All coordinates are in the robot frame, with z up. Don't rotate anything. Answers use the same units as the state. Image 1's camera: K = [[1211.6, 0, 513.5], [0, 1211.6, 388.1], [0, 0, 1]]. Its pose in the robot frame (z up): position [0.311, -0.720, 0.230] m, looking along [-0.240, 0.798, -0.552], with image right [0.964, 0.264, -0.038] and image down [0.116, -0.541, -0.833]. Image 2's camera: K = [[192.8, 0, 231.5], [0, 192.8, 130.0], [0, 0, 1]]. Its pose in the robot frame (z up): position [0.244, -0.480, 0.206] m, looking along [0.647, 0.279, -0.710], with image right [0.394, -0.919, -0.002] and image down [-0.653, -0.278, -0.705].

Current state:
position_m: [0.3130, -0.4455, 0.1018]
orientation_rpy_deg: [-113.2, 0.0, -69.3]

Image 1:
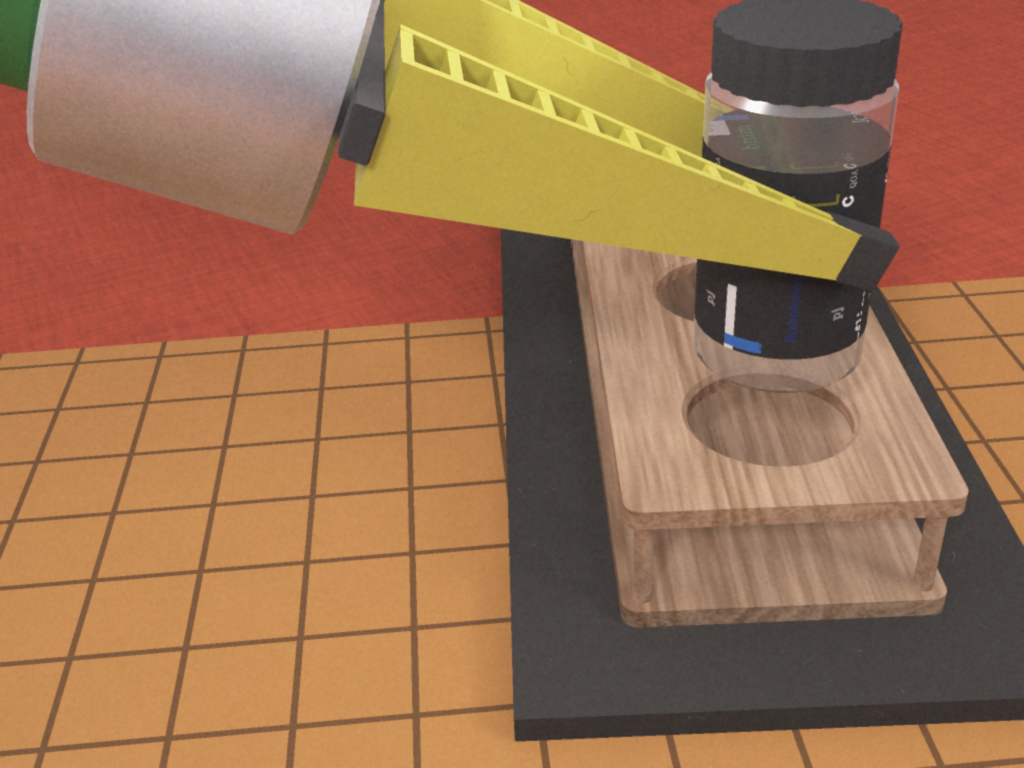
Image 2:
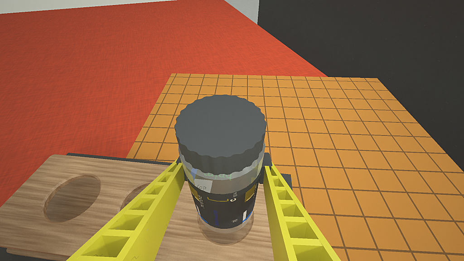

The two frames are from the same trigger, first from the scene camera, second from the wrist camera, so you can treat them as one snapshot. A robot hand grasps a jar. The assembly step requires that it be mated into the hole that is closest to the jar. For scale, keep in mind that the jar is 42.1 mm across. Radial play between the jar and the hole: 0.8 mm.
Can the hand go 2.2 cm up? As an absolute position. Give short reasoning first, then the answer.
Now at [0.3130, -0.4455, 0.1018]
Move by [0.0000, 0.0000, 0.0220]
x: 0.3130 + 0.0000 = 0.3130
y: -0.4455 + 0.0000 = -0.4455
z: 0.1018 + 0.0220 = 0.1238
Answer: [0.3130, -0.4455, 0.1238]
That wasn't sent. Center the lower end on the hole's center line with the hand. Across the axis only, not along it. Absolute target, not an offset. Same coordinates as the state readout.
[0.3129, -0.4451, 0.1018]
